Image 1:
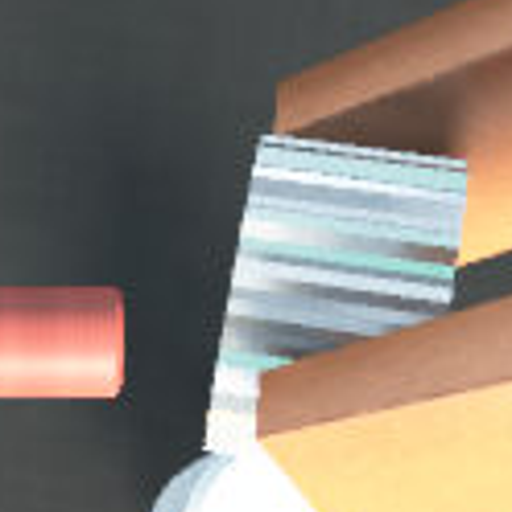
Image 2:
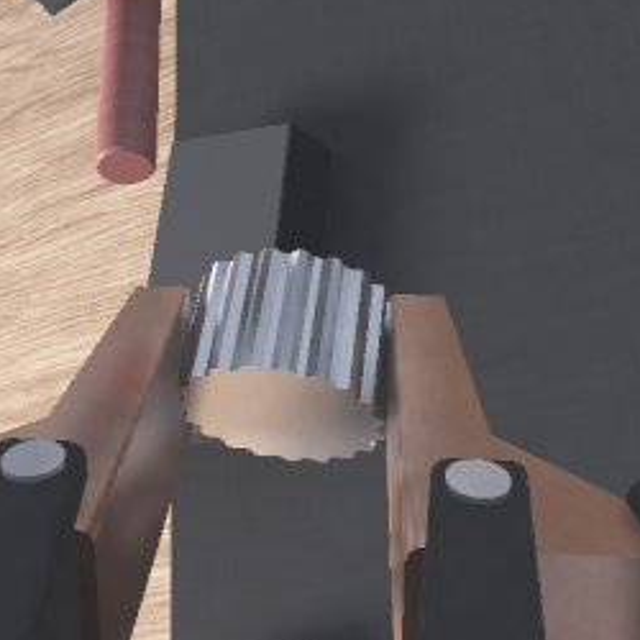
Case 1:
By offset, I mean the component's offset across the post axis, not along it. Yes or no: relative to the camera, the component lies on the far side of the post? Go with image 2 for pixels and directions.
Yes
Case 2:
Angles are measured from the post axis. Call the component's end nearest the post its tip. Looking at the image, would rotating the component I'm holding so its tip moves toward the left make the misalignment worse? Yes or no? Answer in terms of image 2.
No
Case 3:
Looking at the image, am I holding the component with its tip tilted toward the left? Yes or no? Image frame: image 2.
No
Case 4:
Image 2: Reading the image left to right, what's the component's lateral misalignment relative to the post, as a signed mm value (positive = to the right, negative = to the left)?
+18.4 mm
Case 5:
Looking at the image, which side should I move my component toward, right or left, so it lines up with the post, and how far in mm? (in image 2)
Left, 18.4 mm
